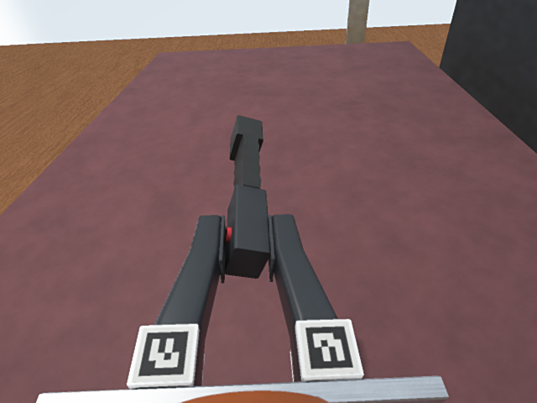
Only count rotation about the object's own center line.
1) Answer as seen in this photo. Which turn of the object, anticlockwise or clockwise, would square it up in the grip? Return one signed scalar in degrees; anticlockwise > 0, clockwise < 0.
+15
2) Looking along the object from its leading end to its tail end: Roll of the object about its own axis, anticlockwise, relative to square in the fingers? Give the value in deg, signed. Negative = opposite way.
+15
